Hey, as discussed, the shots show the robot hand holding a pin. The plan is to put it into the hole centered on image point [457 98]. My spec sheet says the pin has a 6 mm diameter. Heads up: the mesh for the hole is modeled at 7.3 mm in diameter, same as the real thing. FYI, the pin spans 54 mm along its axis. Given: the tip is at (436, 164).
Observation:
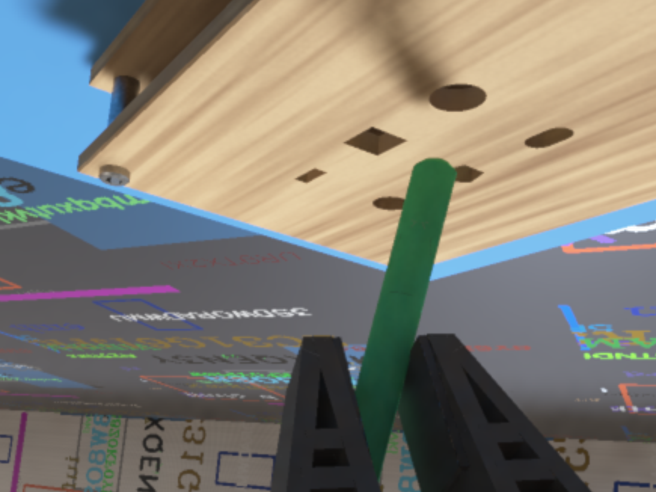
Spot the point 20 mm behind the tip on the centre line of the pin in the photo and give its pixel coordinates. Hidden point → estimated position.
(401, 298)
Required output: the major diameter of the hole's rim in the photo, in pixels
58
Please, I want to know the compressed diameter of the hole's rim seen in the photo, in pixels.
28
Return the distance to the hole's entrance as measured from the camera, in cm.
12.0 cm
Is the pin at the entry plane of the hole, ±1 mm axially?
No
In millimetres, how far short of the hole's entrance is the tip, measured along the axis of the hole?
6.7 mm
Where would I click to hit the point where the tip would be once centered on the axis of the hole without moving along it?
(453, 145)
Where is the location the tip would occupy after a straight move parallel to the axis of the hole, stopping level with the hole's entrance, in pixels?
(440, 119)
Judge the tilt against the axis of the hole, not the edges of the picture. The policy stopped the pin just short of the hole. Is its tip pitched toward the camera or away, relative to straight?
Its tip is pitched away from the camera.
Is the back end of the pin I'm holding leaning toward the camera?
Yes.
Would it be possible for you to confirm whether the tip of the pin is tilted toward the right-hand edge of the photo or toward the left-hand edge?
It is tilted toward the right-hand edge.
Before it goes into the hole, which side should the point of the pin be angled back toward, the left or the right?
It should be angled back toward the left.
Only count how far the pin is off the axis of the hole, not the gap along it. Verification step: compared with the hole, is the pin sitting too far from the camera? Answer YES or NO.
YES
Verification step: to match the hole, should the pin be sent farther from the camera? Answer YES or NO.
NO
